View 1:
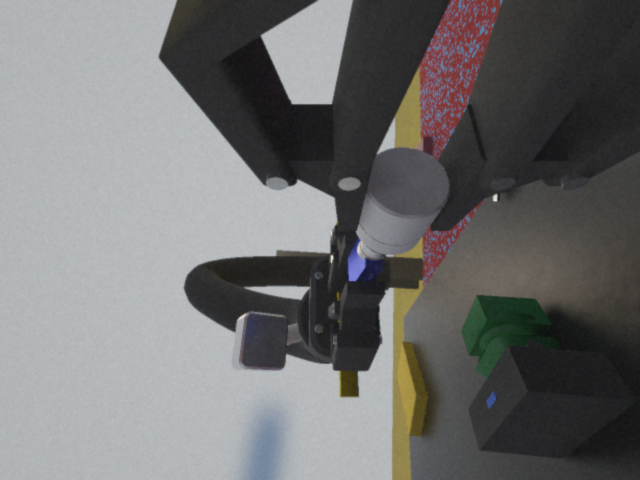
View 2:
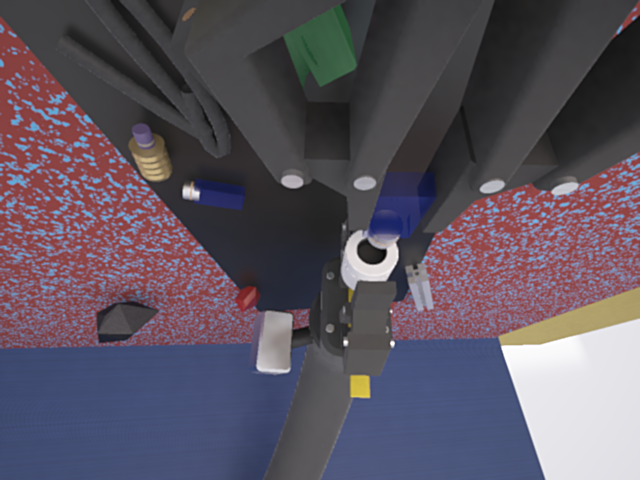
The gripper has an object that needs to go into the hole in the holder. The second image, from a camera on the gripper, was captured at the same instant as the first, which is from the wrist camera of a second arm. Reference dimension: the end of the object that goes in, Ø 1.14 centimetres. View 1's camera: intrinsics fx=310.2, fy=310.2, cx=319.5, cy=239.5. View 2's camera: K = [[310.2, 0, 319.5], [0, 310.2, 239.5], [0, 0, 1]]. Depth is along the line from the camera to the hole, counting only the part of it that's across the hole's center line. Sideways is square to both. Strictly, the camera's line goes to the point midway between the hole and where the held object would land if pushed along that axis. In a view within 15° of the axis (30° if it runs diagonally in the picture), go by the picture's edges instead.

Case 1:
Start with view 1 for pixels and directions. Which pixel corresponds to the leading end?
(378, 240)

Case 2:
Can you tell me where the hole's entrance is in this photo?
(388, 223)

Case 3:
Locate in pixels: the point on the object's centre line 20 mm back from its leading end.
(364, 261)

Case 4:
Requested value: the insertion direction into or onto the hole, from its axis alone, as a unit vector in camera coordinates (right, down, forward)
[0.00, -0.42, -0.91]

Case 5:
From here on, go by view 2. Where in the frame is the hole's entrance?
(371, 250)

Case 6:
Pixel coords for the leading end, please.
(382, 234)

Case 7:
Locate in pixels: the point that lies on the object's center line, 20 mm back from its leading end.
(392, 211)

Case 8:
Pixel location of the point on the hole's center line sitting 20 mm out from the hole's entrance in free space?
(380, 227)

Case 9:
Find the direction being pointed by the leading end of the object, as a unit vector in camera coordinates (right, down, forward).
[0.02, 0.35, 0.94]

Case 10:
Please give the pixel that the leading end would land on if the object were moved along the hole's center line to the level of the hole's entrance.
(375, 252)

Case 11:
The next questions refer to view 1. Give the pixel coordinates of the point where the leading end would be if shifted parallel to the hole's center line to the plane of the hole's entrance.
(386, 220)

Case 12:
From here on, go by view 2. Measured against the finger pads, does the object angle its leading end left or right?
Right

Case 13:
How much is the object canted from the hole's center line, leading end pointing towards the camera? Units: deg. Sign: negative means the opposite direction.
-7

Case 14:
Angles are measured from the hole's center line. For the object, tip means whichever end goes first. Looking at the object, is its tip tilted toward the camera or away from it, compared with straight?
away

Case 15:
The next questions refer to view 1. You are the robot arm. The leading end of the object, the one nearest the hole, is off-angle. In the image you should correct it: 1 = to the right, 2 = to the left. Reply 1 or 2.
2

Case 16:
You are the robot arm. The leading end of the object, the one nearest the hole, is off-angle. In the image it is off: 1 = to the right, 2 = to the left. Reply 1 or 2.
1
